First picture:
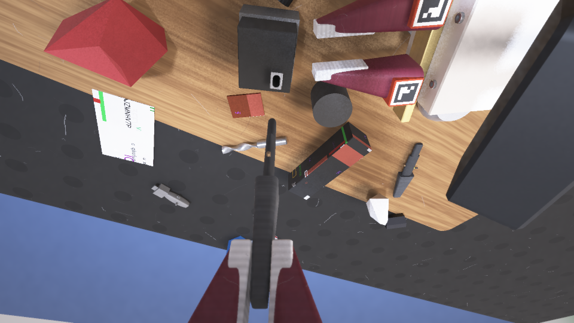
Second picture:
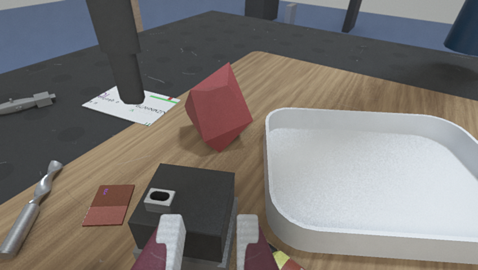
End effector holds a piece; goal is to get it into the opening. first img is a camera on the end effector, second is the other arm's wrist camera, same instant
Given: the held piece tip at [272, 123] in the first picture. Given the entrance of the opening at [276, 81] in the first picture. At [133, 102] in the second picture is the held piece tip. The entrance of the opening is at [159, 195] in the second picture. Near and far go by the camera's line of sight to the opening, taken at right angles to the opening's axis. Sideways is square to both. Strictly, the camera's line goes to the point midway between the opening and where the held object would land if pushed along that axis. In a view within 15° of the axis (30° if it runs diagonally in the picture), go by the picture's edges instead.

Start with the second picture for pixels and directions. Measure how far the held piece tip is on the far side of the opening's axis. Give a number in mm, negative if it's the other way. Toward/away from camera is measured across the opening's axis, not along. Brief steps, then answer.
The second picture: tip at [133, 102], opening at [159, 195]
The first picture: tip at [272, 123], opening at [276, 81]
Let g be the gap along the axis, d the offset away from the second picture's camera, and s the offset to the right in the second picture
s ≈ -0.8 mm
In the second picture it looks 31.6 mm out along the axis: 0.65 g + 0.76 d = 31.6
In the first picture it looks -0.6 mm across the axis (right is positive): -0.86 d - 0.52 s = -0.6
Solving: g = 47.2 mm, d = 1.2 mm
Answer: 1.2

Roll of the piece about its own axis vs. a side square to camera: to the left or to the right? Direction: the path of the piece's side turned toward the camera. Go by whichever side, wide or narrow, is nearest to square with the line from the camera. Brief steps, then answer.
Across its tip, its midline runs from [124, 101] to [143, 102]
Square to the camera, that would run from [123, 103] to [143, 100]
So it's rolled about 26° to the left
Answer: left

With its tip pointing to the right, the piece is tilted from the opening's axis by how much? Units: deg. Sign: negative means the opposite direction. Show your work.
Tip at [133, 102]
20 mm back along its center line: [118, 39]
If it were straight, that would be at [118, 39]
The difference has a component of 0.0 px to the right
At about 3.85 px/mm, that's 0.0 / 3.85 = 0.0 mm
Its rear end leans asin(0.0 / 20) = 0° that way
Answer: 0

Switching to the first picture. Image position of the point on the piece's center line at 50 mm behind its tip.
[267, 195]

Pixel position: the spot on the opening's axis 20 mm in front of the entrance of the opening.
[275, 96]

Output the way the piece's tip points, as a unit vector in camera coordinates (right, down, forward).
[0.00, -0.69, 0.73]

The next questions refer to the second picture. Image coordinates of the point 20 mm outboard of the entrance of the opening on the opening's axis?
[151, 163]

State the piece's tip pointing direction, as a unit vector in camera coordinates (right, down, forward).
[-0.02, 0.79, 0.61]

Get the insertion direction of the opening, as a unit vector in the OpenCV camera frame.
[-0.02, 0.79, 0.61]

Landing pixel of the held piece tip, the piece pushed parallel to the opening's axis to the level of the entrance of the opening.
[157, 194]

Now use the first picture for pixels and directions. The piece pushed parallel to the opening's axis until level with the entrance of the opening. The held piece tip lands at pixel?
[275, 83]
